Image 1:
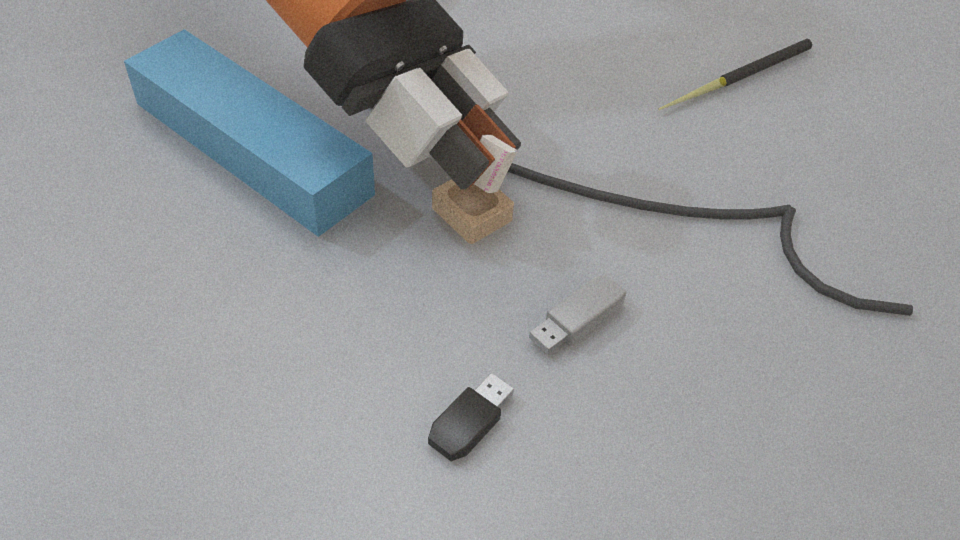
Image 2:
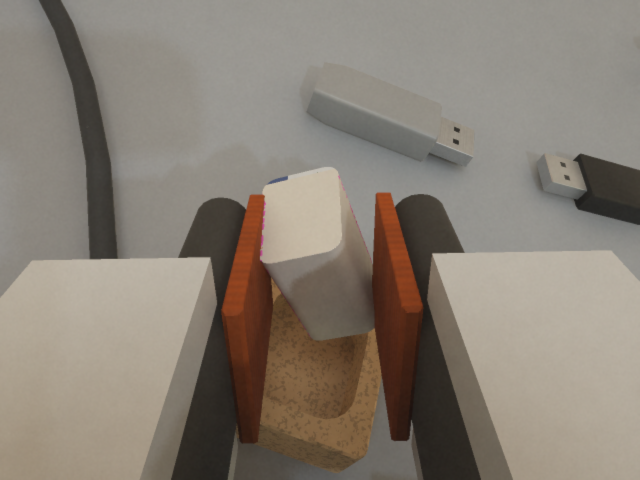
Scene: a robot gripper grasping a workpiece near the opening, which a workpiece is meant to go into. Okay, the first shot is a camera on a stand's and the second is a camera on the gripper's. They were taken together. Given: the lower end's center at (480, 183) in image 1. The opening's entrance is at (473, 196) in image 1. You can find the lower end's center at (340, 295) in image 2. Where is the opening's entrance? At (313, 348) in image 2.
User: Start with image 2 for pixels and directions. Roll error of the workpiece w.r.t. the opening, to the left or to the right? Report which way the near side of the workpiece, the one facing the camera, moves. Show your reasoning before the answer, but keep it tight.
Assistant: Across its lower end, its midline runs from (307, 301) to (374, 288)
Matched to the opening, that would run from (309, 293) to (374, 297)
So it's rolled about 16° to the right
Answer: right
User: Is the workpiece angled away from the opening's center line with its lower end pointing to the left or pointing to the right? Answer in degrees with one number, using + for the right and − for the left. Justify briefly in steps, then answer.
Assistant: Lower end at (340, 295)
20 mm back along its center line: (302, 218)
If it were straight, that would be at (386, 227)
The difference has a component of 77.2 px to the left
At about 6.95 px/mm, that's 77.2 / 6.95 = 11.1 mm
Its top leans asin(11.1 / 20) = 34° that way, so its lower end points to the right
Answer: 34
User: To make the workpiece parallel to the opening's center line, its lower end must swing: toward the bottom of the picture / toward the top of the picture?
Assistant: up
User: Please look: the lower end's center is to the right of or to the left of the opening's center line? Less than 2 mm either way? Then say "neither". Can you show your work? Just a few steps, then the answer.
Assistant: Lower end at (340, 295), opening at (313, 348)
Gap along the axis ≈ 12.4 mm
Pushed straight in, it lands at (319, 326)
Its miss has a component of 6.5 px to the right
Scale that way ≈ 5.28 px/mm
Offset = 6.5 / 5.28 = 1.2 mm
Answer: neither
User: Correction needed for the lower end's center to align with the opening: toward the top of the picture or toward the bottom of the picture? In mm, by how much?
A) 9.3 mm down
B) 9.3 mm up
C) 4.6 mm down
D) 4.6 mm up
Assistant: C
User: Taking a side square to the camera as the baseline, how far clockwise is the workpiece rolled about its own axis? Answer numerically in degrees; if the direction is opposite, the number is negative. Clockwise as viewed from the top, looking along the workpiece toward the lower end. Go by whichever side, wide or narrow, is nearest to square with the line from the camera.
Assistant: 20
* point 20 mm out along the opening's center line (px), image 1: (474, 166)
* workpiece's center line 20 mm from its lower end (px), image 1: (498, 146)
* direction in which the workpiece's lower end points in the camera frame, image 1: [-0.42, 0.83, 0.36]
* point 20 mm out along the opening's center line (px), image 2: (349, 296)
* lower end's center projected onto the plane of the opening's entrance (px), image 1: (479, 202)
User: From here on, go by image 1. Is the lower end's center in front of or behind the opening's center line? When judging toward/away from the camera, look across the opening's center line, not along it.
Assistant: in front
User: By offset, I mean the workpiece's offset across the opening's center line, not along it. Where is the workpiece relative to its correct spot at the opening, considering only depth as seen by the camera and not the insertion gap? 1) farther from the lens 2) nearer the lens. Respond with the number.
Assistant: 2
